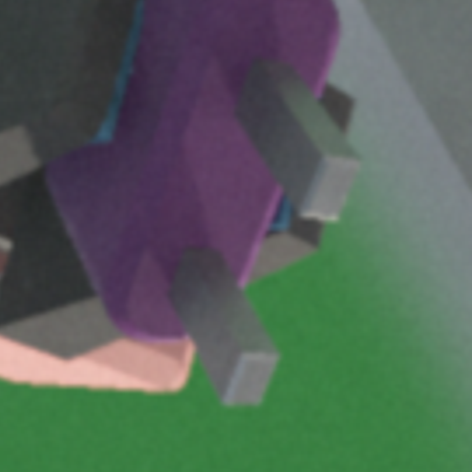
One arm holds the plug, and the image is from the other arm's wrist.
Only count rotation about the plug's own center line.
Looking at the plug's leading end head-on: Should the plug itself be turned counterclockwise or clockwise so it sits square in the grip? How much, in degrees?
19° clockwise

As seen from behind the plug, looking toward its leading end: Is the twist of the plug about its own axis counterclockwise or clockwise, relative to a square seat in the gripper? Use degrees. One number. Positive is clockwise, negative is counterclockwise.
19
